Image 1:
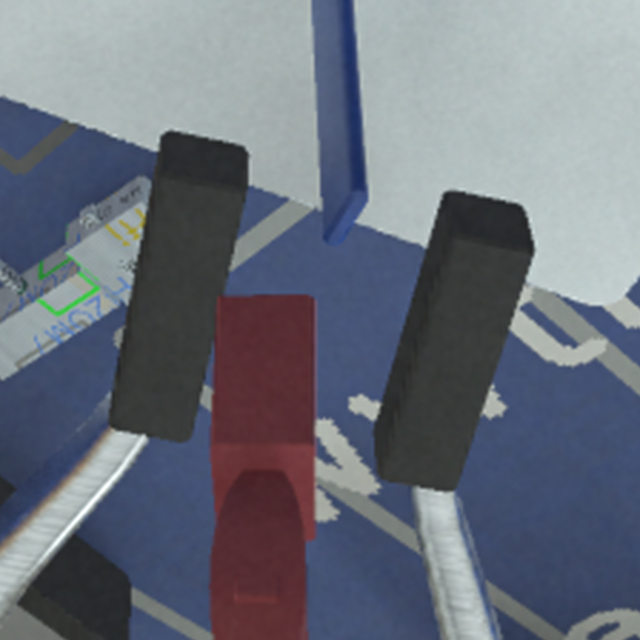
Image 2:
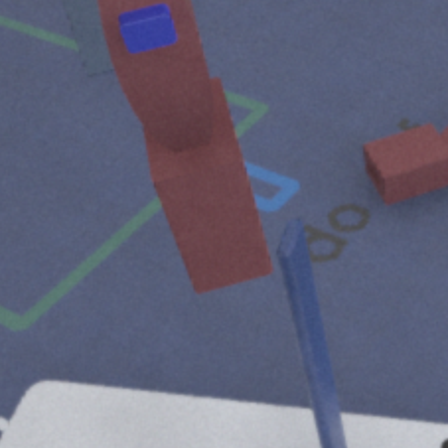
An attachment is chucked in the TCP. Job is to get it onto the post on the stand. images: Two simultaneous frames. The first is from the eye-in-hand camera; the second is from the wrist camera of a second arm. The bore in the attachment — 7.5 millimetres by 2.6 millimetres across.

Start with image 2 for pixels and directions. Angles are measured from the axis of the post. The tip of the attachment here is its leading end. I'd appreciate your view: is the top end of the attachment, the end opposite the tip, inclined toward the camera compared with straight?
Yes
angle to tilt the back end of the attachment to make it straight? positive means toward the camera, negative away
-3.6°
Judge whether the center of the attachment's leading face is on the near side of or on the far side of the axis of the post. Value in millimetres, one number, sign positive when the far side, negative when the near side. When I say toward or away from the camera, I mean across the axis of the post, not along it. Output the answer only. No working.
-7.4
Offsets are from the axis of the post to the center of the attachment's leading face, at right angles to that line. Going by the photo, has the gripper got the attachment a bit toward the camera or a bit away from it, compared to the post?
A bit toward the camera, 7.4 mm.
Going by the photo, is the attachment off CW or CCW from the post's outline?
It's off 26.3° CCW.
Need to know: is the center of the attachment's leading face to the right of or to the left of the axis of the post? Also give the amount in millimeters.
7.4 mm left
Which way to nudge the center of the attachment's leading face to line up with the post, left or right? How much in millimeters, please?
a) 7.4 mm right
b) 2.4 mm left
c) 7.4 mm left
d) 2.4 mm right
a
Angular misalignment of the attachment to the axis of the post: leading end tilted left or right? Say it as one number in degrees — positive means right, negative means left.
+2.0
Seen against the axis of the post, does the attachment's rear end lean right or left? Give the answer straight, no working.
left
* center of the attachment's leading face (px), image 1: [267, 344]
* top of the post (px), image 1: [345, 222]
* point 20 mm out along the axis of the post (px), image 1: [355, 378]
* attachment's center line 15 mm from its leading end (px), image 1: [264, 473]
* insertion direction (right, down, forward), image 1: [-0.03, -0.78, 0.63]
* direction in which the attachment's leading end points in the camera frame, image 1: [0.01, -0.82, 0.58]
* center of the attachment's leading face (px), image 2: [225, 241]
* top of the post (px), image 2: [289, 235]
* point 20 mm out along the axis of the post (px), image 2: [261, 105]
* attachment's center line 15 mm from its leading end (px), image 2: [193, 143]
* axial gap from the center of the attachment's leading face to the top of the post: 8.1 mm
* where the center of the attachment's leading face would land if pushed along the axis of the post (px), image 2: [239, 290]
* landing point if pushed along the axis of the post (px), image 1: [266, 284]
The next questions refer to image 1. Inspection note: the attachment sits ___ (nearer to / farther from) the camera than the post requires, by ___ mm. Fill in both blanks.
Farther from, 7.2 mm
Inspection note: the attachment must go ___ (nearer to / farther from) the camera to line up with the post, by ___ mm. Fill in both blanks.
Nearer to, 7.2 mm
